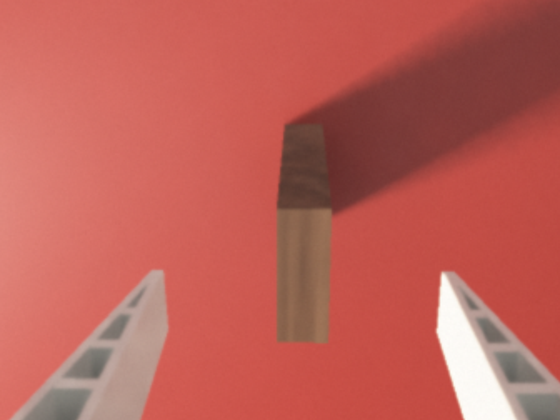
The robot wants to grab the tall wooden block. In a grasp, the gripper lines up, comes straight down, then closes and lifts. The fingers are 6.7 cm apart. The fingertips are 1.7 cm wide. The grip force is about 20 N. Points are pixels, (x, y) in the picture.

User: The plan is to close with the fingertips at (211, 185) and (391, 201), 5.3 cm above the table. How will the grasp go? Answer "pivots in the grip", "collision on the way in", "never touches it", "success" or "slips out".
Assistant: success
